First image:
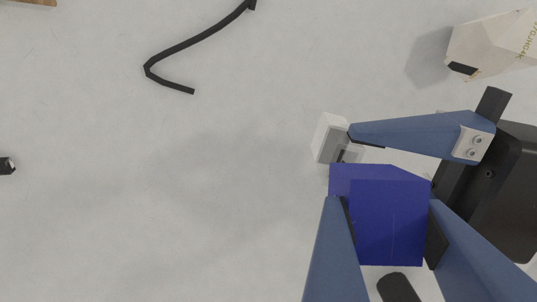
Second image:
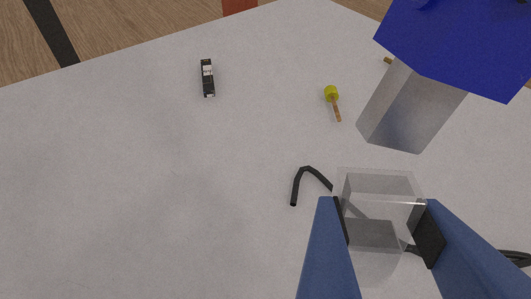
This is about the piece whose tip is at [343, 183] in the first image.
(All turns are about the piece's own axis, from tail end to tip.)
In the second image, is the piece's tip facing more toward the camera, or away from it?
Away
